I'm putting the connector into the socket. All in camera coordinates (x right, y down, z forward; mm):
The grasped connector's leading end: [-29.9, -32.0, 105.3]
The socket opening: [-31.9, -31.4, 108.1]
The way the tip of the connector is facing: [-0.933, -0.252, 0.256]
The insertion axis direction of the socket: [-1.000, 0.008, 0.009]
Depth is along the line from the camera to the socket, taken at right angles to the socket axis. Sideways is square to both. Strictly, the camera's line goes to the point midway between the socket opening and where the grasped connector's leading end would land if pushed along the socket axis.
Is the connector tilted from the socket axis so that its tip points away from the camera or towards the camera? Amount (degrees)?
18° away

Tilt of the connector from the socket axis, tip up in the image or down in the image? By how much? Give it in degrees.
10° up

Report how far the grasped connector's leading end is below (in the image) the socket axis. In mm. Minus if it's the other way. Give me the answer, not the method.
-1

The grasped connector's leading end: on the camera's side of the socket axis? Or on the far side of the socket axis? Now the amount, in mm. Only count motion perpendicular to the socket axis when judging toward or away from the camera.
2 mm to the camera's side
